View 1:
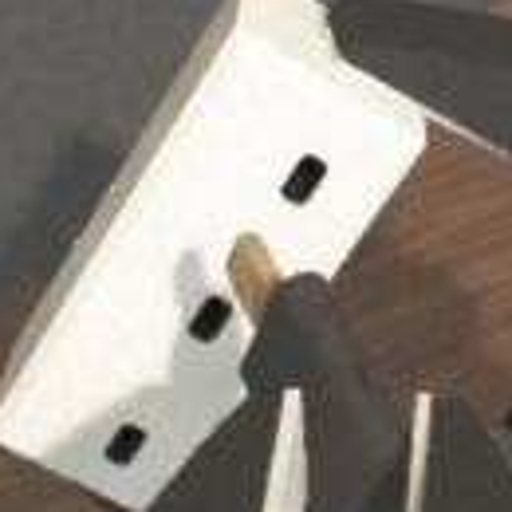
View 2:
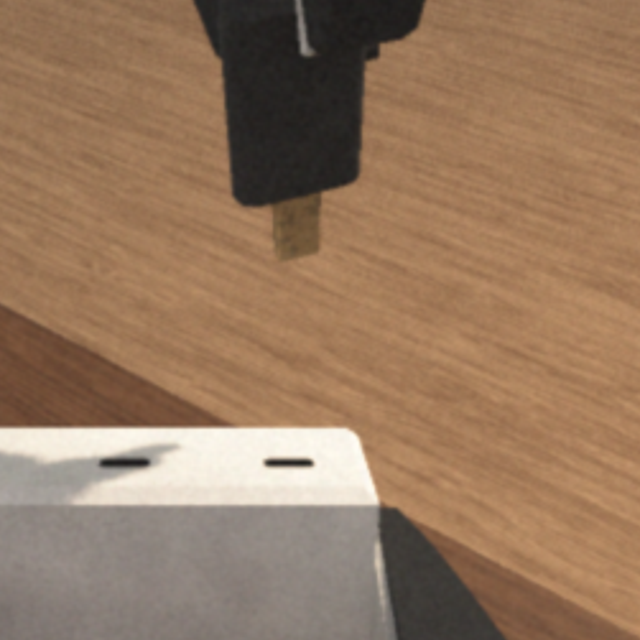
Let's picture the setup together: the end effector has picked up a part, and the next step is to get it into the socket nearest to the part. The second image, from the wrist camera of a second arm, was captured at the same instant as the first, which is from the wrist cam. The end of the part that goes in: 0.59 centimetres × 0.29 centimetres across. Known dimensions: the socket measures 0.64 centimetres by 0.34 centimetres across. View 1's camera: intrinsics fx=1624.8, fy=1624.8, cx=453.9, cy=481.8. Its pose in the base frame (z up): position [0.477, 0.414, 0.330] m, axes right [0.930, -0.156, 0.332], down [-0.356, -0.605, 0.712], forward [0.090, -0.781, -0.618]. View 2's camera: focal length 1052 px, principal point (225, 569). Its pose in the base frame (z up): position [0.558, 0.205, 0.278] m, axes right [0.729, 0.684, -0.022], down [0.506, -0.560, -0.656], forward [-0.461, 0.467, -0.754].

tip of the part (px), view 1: (241, 251)
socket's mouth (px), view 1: (304, 180)
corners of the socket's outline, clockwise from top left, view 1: (306, 152), (330, 166), (302, 208), (278, 194)
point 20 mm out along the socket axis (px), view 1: (298, 257)
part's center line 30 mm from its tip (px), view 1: (357, 471)
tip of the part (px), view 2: (297, 250)
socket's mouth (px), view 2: (288, 462)
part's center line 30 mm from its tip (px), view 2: (293, 34)
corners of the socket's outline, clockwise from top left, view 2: (265, 458), (311, 458), (313, 467), (265, 467)
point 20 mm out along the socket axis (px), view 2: (293, 317)
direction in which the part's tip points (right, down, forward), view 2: [0.07, 0.51, 0.86]
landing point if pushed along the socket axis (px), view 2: (291, 445)
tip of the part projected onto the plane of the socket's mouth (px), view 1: (256, 145)
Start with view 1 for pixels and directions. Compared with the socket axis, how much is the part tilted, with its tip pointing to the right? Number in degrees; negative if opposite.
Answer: -27
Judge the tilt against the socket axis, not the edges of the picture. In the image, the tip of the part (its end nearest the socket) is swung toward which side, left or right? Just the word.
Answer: left
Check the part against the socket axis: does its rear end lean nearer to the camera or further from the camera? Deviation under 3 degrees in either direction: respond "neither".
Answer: further
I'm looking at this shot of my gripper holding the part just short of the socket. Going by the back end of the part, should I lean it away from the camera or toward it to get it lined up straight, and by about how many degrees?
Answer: Toward the camera, 19°
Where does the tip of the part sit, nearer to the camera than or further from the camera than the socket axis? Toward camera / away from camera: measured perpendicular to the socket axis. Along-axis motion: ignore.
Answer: nearer
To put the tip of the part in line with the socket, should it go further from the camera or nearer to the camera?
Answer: further
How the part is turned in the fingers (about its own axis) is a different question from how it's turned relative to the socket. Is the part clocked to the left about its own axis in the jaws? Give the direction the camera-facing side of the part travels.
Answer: no
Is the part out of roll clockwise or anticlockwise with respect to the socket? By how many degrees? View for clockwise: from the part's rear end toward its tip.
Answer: anticlockwise, 14 degrees
